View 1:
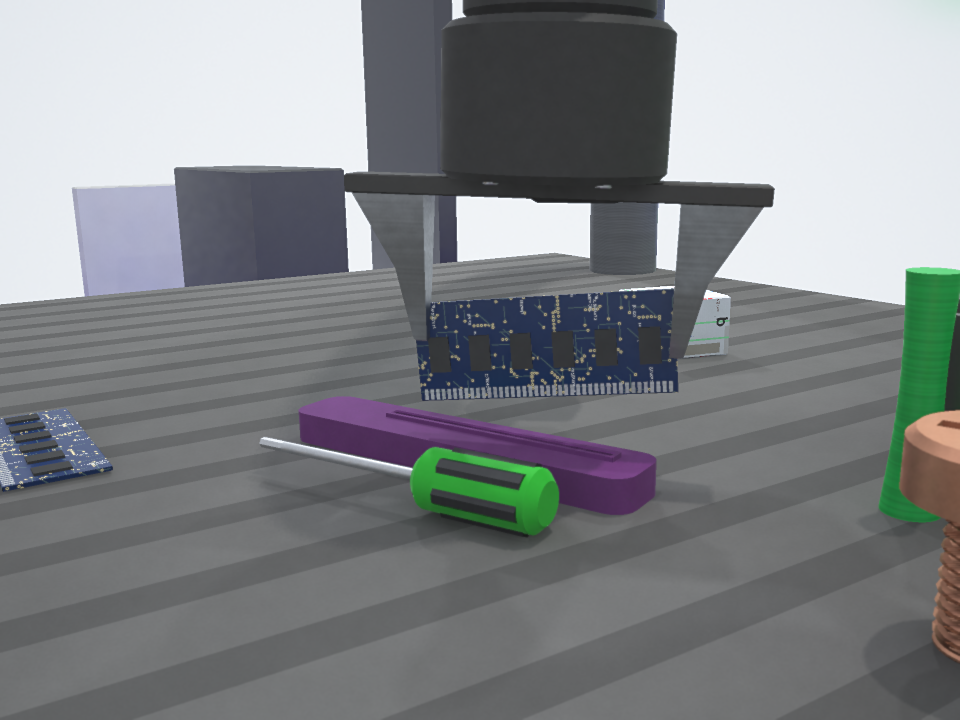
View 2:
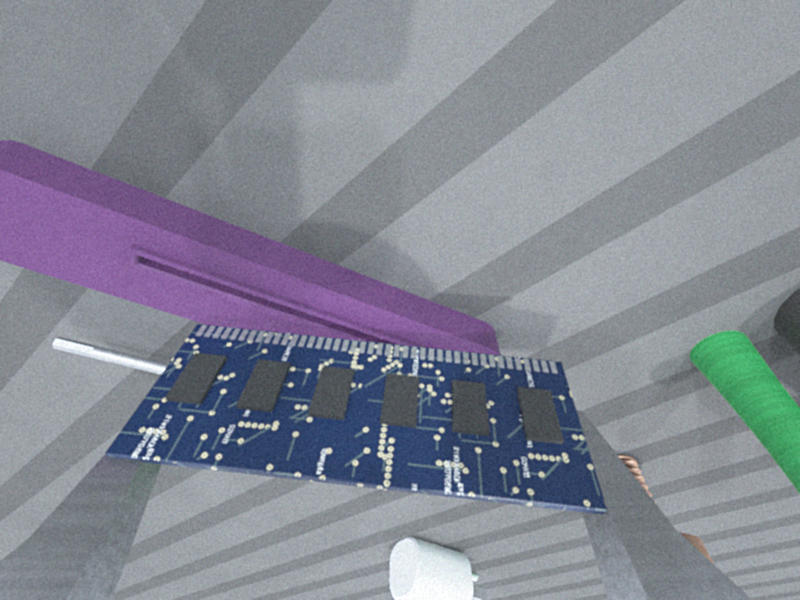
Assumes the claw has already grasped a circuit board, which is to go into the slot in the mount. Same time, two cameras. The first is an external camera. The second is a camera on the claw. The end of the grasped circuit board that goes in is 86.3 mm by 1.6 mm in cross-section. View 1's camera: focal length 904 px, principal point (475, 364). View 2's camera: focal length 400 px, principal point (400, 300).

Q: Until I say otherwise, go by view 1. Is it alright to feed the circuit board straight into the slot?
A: Not yet. Tilt the circuit board's rear end 4° right and 2° towards the camera, pivoting on its leading end. Roll it 23° clockwise, as seen from its rear end. Move the circuit board 17.4 mm left and 1.6 mm towards the camera. Then slide it straight in.
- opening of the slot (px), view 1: (494, 430)
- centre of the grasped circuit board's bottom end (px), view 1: (546, 396)
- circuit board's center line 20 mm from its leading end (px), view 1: (542, 337)
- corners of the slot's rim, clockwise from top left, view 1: (395, 412), (400, 411), (609, 451), (606, 454)
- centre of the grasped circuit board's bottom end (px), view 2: (377, 344)
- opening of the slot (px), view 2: (315, 320)
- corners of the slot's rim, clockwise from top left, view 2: (143, 258), (454, 365), (450, 369), (143, 266)
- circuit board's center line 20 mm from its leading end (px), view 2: (364, 415)
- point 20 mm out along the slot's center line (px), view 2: (300, 381)
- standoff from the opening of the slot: 11.5 mm
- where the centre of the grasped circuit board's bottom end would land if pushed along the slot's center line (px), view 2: (379, 311)
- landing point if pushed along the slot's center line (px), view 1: (546, 429)
